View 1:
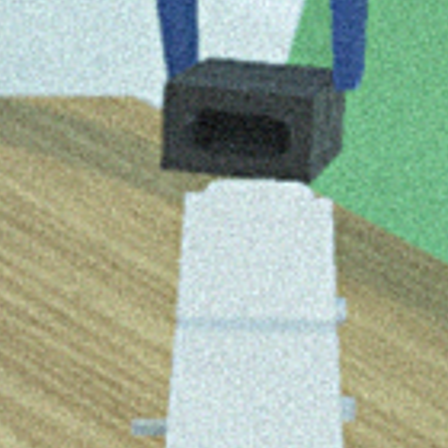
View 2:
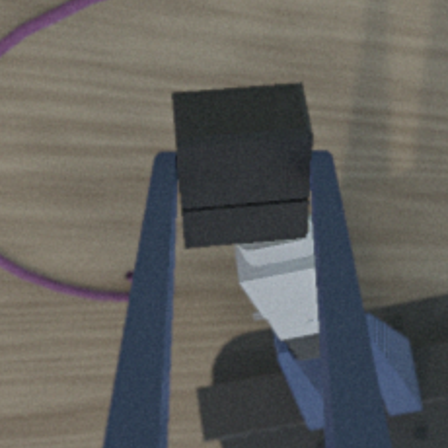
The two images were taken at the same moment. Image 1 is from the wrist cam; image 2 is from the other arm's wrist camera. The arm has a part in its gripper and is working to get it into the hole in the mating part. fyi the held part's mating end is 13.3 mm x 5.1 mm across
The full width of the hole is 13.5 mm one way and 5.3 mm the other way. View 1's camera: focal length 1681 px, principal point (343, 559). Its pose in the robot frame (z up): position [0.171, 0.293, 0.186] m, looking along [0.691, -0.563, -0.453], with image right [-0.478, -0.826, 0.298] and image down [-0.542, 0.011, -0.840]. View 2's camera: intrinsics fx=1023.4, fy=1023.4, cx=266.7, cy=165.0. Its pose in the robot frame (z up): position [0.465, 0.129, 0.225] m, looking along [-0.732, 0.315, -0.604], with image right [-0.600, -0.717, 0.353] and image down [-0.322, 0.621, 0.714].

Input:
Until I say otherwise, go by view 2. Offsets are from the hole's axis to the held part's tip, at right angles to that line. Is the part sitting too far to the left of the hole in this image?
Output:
No

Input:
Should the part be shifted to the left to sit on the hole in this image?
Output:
Yes

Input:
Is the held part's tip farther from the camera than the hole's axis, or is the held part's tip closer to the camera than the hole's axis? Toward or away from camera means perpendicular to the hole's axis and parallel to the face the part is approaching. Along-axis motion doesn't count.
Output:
farther

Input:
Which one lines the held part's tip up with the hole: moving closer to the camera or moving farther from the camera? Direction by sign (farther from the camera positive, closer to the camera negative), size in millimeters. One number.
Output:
-6

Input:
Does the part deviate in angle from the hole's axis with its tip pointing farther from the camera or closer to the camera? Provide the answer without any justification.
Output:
closer

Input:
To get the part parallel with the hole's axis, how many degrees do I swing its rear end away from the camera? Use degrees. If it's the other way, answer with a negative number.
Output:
-17.5

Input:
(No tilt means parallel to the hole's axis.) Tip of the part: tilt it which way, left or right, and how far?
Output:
10.4° to the right

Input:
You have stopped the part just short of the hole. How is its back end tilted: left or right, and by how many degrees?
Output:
Right, 10.4°
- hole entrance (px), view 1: (236, 134)
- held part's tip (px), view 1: (258, 199)
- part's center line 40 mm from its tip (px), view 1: (255, 399)
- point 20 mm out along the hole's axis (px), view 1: (194, 166)
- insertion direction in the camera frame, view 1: [0.18, -0.41, 0.90]
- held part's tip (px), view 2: (273, 232)
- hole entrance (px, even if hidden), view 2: (242, 216)
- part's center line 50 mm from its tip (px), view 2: (311, 311)
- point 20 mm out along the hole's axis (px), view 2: (243, 288)
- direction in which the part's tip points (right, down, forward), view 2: [-0.17, -0.40, -0.90]
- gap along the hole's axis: 11 mm
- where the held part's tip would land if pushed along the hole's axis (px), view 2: (274, 189)
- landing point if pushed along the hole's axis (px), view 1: (279, 179)
